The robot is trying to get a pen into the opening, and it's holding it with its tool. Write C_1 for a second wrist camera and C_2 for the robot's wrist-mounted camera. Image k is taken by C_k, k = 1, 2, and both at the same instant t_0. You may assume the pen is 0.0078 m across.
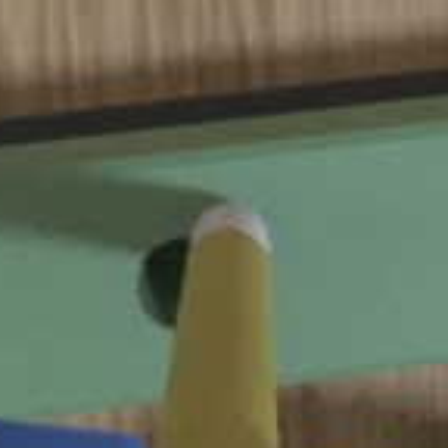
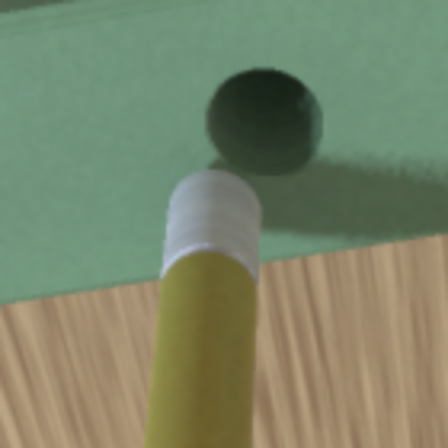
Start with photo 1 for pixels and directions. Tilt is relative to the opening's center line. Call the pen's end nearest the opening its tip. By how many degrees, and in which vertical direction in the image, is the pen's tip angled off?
2.0° up
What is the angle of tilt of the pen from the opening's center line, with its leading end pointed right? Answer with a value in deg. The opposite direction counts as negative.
+0.9
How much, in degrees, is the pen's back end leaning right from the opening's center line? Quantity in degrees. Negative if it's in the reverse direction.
-0.9
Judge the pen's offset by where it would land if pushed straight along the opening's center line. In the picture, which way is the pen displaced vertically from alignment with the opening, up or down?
Up
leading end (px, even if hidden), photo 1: (230, 239)
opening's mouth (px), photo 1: (183, 285)
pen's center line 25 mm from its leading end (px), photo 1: (226, 292)
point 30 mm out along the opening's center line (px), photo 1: (176, 346)
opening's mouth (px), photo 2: (265, 125)
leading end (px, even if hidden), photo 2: (215, 206)
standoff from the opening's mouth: 3.4 mm
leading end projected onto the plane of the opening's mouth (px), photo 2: (217, 185)
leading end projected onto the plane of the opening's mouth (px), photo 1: (230, 234)
